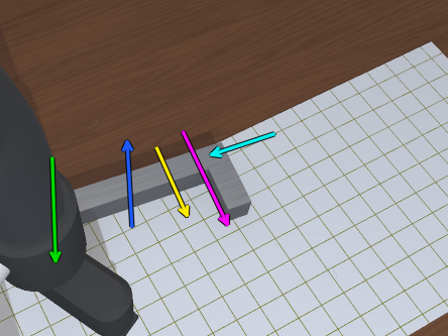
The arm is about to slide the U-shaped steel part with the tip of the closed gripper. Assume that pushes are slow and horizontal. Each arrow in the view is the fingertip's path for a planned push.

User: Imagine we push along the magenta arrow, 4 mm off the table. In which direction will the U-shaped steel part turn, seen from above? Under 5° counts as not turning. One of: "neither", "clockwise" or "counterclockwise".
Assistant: clockwise
